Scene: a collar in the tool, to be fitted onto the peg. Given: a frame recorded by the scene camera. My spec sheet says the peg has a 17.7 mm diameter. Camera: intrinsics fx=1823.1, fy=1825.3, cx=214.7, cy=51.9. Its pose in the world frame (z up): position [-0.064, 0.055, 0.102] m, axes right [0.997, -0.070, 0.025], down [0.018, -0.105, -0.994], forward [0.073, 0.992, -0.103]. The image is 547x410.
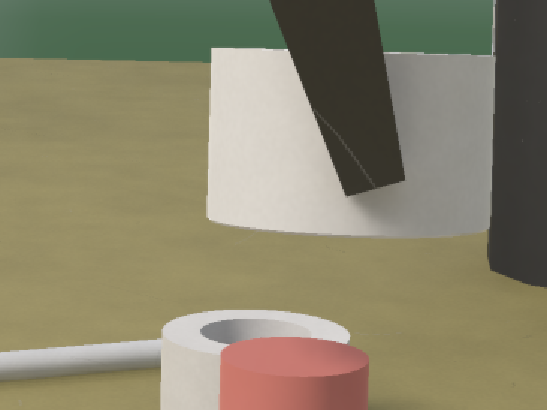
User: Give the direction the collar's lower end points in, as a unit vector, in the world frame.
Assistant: [-0.01, -0.10, -1.00]
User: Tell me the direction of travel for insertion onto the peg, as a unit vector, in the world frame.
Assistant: [0.00, 0.00, -1.00]
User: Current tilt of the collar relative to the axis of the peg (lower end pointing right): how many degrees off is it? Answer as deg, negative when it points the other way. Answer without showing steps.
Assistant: 0
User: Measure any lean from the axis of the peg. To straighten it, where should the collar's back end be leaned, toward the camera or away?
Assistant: It should be leaned toward the camera.
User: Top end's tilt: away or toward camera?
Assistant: away
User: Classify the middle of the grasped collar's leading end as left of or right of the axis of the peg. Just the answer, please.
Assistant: right
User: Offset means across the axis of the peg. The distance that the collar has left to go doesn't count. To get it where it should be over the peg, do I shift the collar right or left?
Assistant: left
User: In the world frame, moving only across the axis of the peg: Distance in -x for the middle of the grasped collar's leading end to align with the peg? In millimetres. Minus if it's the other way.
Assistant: 6
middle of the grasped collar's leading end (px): (347, 223)
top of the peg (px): (294, 355)
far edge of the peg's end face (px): (296, 336)
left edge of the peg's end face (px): (220, 352)
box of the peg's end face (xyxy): [220, 336, 368, 376]
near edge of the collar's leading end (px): (349, 238)
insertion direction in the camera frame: [-0.03, 0.99, 0.10]
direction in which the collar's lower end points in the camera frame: [-0.03, 1.00, 0.01]
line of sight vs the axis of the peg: 75 degrees
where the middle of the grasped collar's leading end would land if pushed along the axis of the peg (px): (343, 359)
